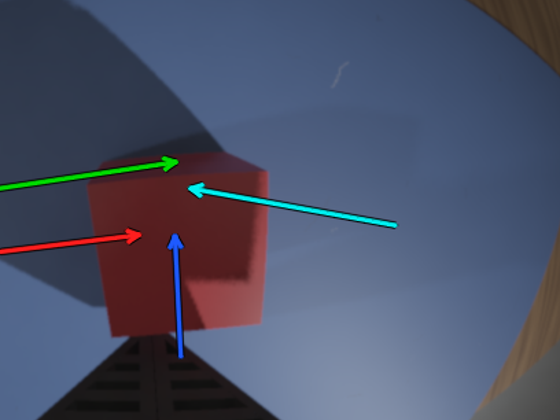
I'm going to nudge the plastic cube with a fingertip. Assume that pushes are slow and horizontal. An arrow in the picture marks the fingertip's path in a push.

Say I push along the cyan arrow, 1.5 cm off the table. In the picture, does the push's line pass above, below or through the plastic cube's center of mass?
Above it

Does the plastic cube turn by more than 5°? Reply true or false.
true
